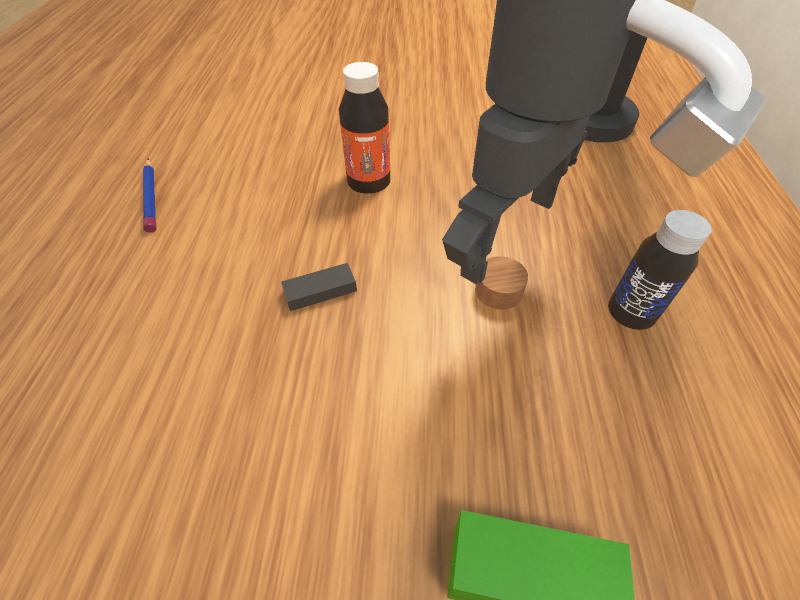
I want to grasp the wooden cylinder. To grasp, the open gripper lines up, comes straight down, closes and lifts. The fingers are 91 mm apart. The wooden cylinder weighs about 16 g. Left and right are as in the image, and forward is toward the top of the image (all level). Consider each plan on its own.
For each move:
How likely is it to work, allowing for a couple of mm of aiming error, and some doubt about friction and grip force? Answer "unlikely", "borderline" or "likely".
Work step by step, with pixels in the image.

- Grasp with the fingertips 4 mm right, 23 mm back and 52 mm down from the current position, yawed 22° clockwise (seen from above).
Open fingertips: (458, 328) and (551, 283)
Their height above the table: 12 mm
Way in: clear.
The fingers overlap it by 9 mm from their tips.
They only catch its edge, so the first finger pushes it aside.
Answer: unlikely

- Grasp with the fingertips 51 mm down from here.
Open fingertips: (466, 317) and (525, 251)
Their height above the table: 13 mm
Way in: clear.
The fingers overlap it by 8 mm from their tips.
Width at the pads: 39 mm
Once gripped, the pads press on it head-on.
Weight: about 16 g
Center of mass: (501, 282), 1 mm horizontally from the middle of where it's gripped
The pads can hold that.
Answer: likely
